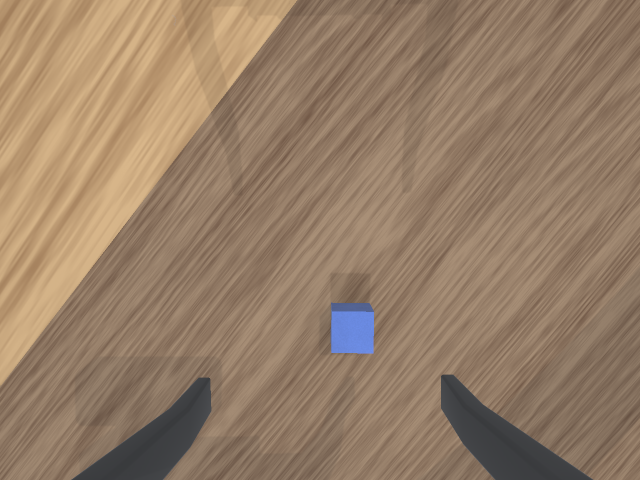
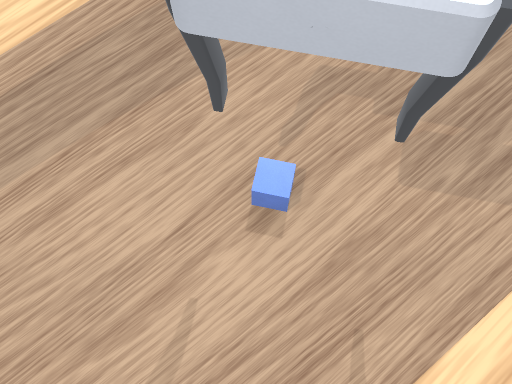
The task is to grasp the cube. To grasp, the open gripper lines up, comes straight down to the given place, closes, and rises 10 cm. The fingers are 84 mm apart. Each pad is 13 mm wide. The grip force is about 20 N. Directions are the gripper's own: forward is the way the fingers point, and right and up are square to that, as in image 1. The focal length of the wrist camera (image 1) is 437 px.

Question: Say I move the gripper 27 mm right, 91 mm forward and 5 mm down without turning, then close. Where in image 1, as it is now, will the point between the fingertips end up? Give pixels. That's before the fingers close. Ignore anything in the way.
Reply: (372, 337)

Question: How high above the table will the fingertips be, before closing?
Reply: 10 mm

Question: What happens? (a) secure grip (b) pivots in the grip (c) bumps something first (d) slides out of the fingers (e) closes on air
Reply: a
